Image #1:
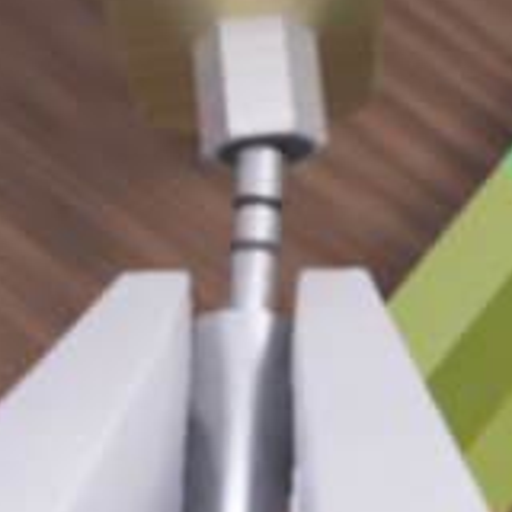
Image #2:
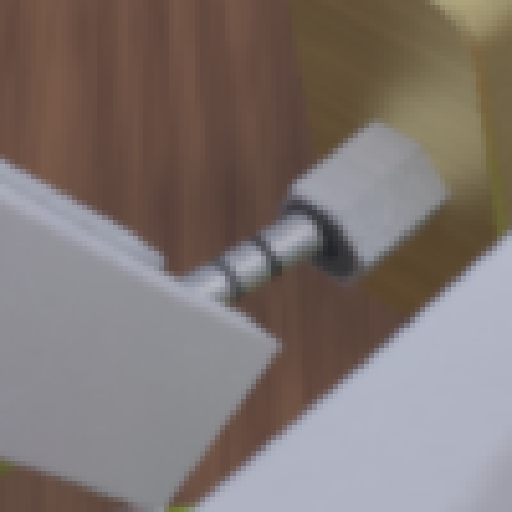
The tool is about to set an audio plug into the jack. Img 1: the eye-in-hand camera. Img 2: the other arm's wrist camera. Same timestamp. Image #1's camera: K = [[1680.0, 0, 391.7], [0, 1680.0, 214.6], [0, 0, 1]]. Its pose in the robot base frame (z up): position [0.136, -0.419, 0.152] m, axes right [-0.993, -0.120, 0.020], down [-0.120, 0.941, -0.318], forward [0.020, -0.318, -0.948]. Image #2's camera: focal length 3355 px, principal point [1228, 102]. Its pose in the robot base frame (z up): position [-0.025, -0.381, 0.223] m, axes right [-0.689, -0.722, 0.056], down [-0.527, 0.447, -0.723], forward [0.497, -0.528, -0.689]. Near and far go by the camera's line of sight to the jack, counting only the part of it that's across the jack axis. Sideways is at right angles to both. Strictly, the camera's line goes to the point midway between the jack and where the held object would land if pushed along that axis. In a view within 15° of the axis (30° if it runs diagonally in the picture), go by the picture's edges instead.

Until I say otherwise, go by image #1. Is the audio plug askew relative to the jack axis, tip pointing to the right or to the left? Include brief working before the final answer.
Tip at [261, 151]
20 mm back along its center line: [243, 406]
If it were straight, that would be at [286, 407]
The difference has a component of 42.8 px to the left
At about 13.88 px/mm, that's 42.8 / 13.88 = 3.1 mm
Its rear end leans asin(3.1 / 20) = 9° that way, so its tip points to the right
Final answer: Right
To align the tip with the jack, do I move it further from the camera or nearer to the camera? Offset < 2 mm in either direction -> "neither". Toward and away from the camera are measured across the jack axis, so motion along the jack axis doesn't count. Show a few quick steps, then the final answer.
Image #1: tip at [261, 151], jack at [265, 152]
Image #2: tip at [312, 229], jack at [319, 239]
Let g be the gap along the axis, d the offset away from image #1's camera, and s the offset to the right in image #1
s ≈ -0.3 mm
In image #1 it looks -0.1 mm out along the axis: 0.93 g + 0.36 d = -0.1
In image #2 it looks -0.9 mm across the axis (down is positive): 0.6 d + 0.8 s = -0.9
Solving: g = 0.3 mm, d = -1.1 mm
Final answer: neither
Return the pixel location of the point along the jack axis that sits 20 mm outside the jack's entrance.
[290, 406]
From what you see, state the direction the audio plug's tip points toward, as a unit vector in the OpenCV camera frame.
[0.04, -0.93, 0.36]
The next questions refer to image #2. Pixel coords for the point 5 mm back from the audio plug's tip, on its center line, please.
[258, 260]
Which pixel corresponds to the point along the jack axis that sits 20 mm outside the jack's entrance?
[128, 396]
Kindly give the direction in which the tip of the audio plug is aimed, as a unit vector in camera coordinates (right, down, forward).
[0.66, -0.46, 0.59]
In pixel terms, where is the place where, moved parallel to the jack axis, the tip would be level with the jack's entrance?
[315, 227]
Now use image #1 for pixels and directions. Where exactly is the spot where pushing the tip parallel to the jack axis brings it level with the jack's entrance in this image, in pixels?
[261, 146]
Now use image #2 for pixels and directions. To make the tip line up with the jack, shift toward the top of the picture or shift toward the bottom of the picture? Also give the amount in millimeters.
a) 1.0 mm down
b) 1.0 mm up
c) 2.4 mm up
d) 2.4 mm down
a
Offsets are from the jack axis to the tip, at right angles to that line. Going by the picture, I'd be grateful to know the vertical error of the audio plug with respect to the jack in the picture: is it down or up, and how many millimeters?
Up, 1.0 mm
